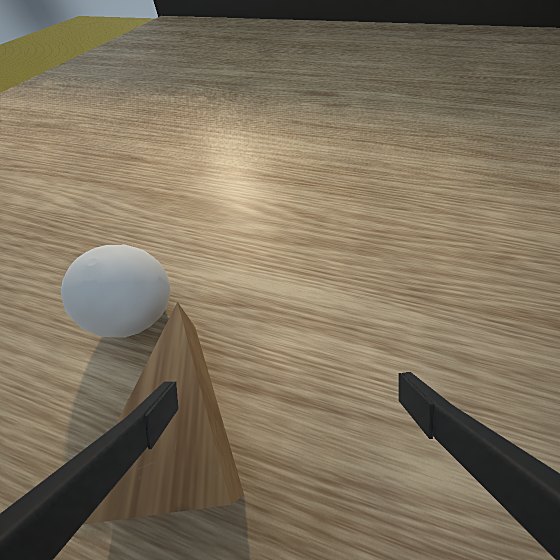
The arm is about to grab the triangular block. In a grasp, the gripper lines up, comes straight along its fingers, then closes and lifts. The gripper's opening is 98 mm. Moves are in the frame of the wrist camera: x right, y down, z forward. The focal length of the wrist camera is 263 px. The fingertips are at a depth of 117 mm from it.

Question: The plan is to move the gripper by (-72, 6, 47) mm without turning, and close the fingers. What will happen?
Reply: It's held firmly, and lifts cleanly.
